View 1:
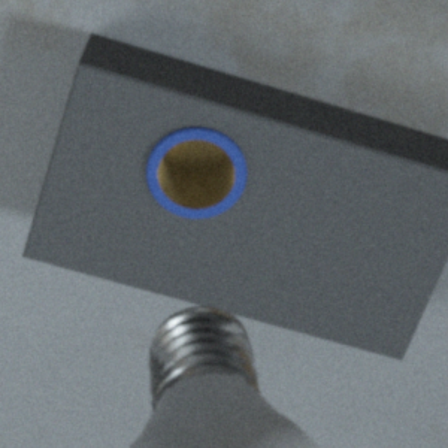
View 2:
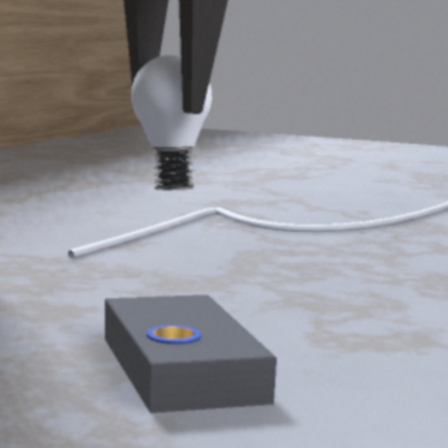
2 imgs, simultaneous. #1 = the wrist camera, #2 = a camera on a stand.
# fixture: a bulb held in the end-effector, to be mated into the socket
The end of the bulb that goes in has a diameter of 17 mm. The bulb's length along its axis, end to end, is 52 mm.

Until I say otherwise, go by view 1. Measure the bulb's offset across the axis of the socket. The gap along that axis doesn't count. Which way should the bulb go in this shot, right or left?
It should go left.
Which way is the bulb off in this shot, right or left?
It's off to the right.
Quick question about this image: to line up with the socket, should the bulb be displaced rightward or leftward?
It should be displaced leftward.
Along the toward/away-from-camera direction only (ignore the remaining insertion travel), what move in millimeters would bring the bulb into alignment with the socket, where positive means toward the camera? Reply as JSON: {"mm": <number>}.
{"mm": -1}
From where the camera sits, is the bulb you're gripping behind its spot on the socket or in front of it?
In front
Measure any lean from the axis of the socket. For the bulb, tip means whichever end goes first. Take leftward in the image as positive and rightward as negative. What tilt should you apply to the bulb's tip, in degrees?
-6°
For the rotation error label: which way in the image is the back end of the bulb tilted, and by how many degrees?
Right, 6°
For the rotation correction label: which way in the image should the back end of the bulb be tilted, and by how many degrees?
Left, 6°
